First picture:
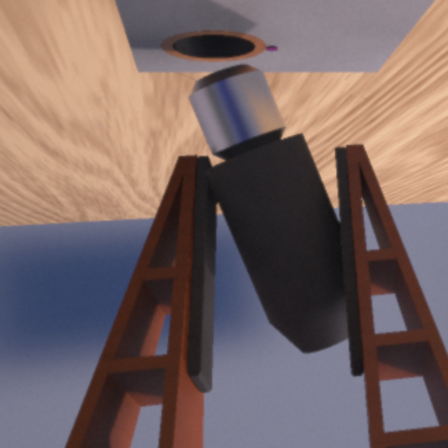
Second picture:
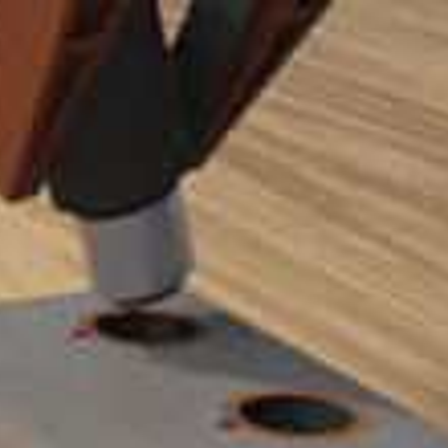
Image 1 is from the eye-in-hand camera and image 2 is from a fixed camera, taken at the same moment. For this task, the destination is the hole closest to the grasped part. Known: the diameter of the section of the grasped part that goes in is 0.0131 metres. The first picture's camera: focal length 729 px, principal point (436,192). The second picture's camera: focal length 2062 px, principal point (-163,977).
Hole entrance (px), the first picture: (214,46)
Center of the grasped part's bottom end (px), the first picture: (221,74)
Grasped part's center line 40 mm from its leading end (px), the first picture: (312,291)
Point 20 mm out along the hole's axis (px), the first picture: (221,163)
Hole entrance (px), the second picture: (145,327)
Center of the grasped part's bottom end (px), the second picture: (148,290)
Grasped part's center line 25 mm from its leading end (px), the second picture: (99,90)
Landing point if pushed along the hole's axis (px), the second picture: (143,330)
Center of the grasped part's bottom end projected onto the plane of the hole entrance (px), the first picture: (219,45)

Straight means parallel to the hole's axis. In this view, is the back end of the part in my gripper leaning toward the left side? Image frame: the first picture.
No

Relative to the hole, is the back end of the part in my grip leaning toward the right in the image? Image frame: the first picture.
Yes

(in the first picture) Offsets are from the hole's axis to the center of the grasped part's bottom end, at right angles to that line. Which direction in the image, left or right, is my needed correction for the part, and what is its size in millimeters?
Left, 0.9 mm

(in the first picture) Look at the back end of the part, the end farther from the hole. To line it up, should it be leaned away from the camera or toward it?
Toward it
